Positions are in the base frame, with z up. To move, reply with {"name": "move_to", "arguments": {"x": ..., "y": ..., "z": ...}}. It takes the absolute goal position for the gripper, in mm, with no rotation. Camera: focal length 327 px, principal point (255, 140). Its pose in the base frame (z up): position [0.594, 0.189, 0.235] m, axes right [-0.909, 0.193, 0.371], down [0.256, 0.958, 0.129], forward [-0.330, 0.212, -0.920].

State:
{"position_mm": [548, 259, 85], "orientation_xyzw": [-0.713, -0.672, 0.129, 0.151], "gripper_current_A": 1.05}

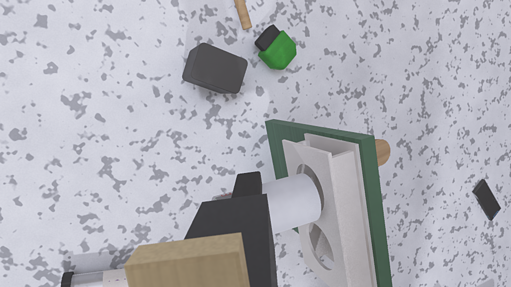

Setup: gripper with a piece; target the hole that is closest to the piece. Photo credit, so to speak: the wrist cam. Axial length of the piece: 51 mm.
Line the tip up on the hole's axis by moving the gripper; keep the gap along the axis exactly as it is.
{"name": "move_to", "arguments": {"x": 548, "y": 255, "z": 85}}
